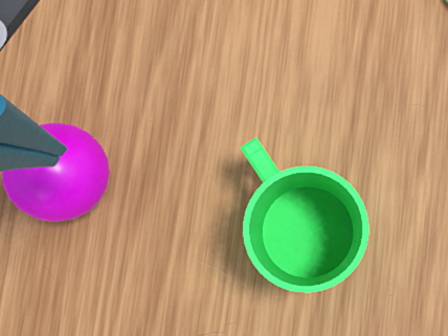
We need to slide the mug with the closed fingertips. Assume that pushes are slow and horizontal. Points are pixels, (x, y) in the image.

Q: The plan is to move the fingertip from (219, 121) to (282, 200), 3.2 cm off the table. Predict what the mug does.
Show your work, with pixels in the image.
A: In the image, it goes mostly down.
The center of mass is at (301, 222).
The push's line passes through the center of mass.
Pushing down, through the center of mass, slides it with almost no turn.
Answer: It slides along with almost no turn.
